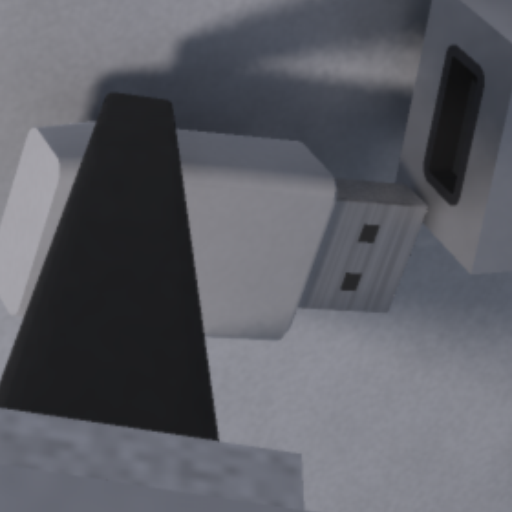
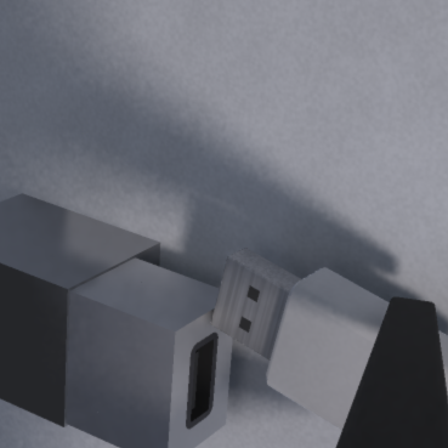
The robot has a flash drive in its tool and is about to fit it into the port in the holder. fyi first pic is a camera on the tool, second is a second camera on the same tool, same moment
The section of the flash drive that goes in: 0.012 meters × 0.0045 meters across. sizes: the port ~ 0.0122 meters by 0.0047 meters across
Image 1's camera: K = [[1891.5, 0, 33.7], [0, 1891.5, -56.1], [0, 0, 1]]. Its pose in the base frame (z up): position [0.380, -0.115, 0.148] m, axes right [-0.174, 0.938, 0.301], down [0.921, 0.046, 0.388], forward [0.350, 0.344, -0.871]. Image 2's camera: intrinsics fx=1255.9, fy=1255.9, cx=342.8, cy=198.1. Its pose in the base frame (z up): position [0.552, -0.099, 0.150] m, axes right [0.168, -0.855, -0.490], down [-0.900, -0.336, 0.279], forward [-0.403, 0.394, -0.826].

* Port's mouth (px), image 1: [453, 125]
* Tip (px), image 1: [397, 249]
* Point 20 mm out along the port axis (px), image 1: [256, 136]
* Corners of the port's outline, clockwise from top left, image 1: [453, 54], [479, 77], [453, 195], [428, 170]
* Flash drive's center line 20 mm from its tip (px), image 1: [218, 235]
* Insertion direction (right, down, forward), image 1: [0.95, -0.02, 0.32]
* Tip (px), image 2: [227, 285]
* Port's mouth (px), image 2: [201, 380]
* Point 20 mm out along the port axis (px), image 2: [317, 427]
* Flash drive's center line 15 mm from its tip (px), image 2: [310, 334]
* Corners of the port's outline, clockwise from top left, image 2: [195, 350], [213, 338], [208, 409], [189, 423]
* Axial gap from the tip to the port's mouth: 1.2 mm
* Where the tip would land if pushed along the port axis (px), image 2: [220, 283]
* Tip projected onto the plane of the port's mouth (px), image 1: [409, 248]

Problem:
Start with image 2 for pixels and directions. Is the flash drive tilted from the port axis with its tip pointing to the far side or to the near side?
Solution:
Near side

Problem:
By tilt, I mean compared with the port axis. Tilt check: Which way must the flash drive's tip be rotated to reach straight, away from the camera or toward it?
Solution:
The tip must be rotated 4° away from the camera.

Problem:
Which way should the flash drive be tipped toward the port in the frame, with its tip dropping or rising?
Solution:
dropping

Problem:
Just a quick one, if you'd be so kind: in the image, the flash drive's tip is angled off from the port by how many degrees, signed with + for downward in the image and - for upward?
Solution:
-9°

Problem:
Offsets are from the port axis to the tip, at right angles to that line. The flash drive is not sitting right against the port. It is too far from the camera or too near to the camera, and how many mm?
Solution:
Too near to the camera, by 5.7 mm.

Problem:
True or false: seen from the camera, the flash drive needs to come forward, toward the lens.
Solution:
False
